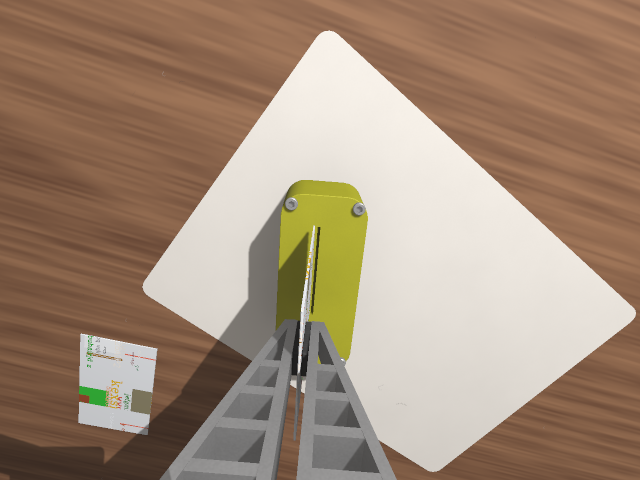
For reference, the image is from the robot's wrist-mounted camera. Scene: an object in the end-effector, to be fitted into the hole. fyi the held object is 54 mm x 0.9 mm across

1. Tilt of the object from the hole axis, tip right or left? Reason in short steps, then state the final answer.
Tip at (311, 272)
50 mm back along its center line: (305, 322)
If it were straight, that would be at (309, 323)
The difference has a component of 4.3 px left
At about 2.36 px/mm, that's 4.3 / 2.36 = 1.8 mm
Its tail end leans asin(1.8 / 50) = 2° that way, so its tip points right
Answer: right

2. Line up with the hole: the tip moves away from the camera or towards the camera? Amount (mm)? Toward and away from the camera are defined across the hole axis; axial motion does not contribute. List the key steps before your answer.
Tip at (311, 272), hole at (315, 272)
Gap along the axis ≈ 4.9 mm
Pushed straight in, it lands at (311, 268)
Its miss has a component of 4.0 px towards the camera
Scale that way ≈ 1.62 px/mm
Offset = 4.0 / 1.62 = 2.5 mm
Answer: away, 2.5 mm

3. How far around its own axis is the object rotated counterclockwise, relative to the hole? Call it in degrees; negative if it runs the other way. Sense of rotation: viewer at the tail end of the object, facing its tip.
1

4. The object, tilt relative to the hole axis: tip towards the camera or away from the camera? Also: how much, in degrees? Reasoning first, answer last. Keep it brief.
If it were straight, the object would be seen about 25° from end-on
It's seen about 25° from end-on
Its tail end leans 25 - 25 = 0°
Answer: 0°

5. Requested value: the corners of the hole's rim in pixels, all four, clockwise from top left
(317, 228), (320, 228), (313, 313), (310, 313)

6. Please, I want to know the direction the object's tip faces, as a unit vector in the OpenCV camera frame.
[0.04, -0.36, 0.93]

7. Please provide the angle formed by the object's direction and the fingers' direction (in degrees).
0°
